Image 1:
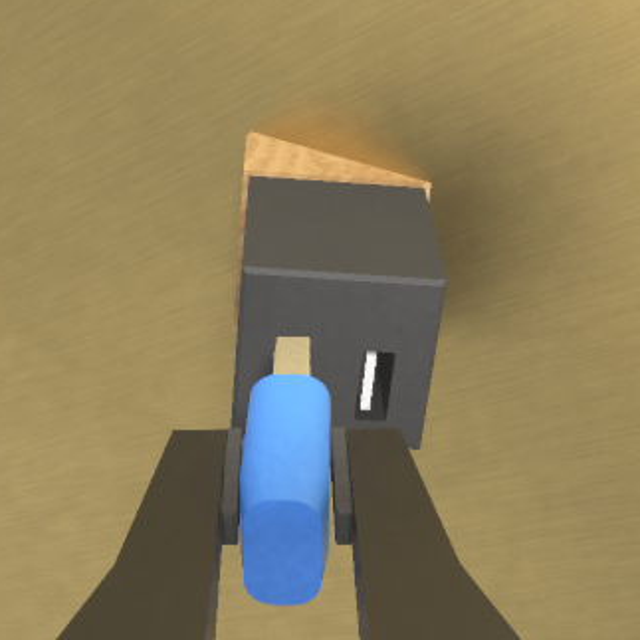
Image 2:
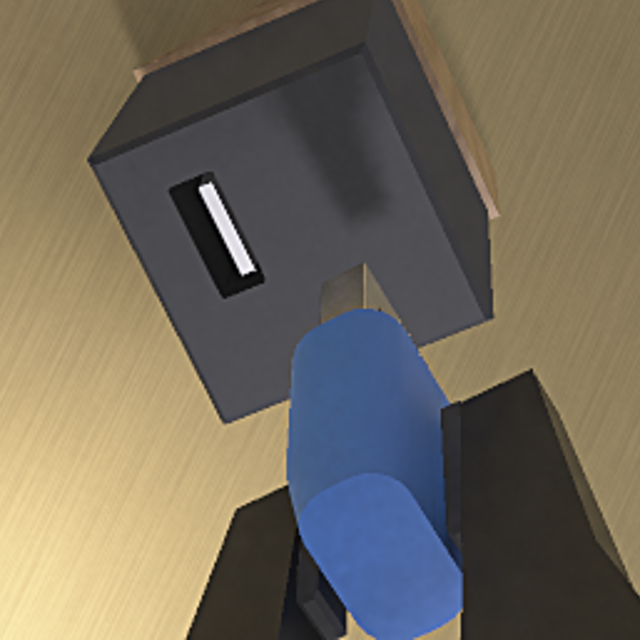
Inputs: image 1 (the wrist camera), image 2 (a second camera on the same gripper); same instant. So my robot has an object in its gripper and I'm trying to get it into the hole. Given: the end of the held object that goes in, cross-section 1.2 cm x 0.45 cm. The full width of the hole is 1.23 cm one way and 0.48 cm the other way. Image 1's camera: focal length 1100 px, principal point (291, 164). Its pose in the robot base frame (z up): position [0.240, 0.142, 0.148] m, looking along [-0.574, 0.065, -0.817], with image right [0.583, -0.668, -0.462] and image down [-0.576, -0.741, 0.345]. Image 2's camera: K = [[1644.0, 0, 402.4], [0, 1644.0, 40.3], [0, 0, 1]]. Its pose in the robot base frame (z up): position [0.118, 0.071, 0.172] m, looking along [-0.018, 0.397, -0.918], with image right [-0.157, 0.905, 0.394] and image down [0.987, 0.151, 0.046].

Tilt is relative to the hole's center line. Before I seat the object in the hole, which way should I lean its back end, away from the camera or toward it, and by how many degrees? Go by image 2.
Toward the camera, by 2 degrees.
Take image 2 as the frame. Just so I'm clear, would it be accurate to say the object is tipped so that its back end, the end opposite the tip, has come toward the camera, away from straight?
No
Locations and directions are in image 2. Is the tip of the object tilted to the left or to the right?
The tip is tilted to the left.
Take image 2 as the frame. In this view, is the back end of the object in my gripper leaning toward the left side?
No
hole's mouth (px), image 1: (374, 386)
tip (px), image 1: (293, 375)
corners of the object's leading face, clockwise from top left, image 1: (276, 335), (310, 336), (310, 414), (276, 413)
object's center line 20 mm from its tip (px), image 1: (287, 468)
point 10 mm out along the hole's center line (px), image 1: (379, 430)
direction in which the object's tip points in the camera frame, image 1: [0.04, -0.36, 0.93]
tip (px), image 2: (375, 326)
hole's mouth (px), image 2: (217, 235)
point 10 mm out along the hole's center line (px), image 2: (201, 276)
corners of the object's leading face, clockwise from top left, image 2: (319, 283), (364, 260), (429, 367), (385, 390)
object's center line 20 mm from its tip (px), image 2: (379, 447)
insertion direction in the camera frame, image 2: [0.03, -0.25, 0.97]
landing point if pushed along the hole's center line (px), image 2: (381, 273)
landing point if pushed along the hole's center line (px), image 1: (293, 325)
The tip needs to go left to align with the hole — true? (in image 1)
no
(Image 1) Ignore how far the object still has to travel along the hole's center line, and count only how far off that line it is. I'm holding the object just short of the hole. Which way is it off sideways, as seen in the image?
Left.
